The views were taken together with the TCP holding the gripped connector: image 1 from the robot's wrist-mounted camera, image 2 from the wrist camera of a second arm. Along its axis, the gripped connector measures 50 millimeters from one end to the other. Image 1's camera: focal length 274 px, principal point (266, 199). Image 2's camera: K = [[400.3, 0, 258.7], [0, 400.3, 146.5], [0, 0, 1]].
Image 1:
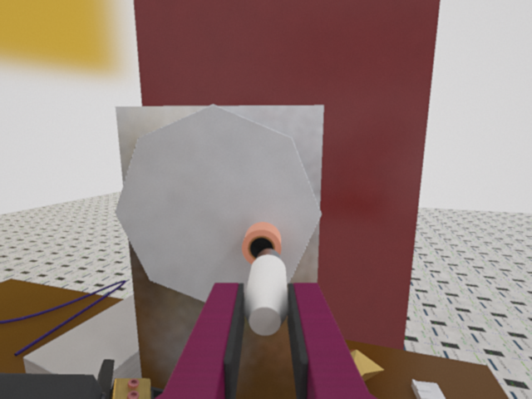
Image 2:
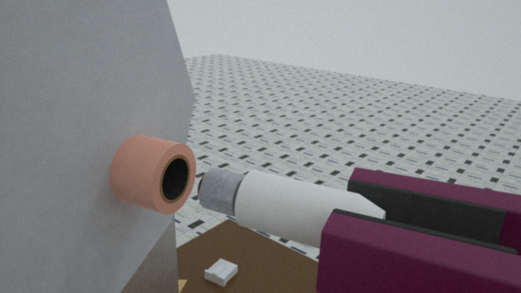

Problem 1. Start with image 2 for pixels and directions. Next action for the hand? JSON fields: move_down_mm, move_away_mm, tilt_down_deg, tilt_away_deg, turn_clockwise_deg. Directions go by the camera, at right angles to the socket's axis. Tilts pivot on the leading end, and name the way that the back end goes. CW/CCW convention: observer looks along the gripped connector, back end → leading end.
{"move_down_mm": 0.0, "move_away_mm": -4.9, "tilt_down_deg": 0, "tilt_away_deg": 0, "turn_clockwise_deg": 0}
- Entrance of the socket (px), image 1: (261, 248)
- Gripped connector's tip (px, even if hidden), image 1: (269, 258)
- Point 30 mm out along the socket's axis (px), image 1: (257, 274)
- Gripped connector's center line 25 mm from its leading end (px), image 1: (267, 283)
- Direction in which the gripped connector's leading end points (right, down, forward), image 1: [0.04, -0.19, 0.98]
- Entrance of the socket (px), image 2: (175, 179)
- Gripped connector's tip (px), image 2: (205, 186)
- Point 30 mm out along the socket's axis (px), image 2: (271, 203)
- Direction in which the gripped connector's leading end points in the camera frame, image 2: [-0.90, -0.18, 0.40]
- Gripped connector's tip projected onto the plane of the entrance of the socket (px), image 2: (184, 181)
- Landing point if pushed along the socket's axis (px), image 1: (269, 253)
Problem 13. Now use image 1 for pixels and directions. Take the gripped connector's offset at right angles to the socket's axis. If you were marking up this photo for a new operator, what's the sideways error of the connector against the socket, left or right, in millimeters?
Right, 4.4 mm
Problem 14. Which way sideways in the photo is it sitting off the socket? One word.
right
